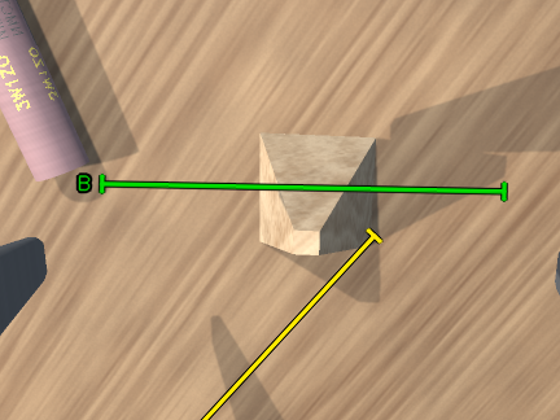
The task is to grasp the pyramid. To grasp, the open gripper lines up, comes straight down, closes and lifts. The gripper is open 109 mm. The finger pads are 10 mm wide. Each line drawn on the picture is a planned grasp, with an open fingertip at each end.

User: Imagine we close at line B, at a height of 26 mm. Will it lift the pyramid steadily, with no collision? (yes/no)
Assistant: yes
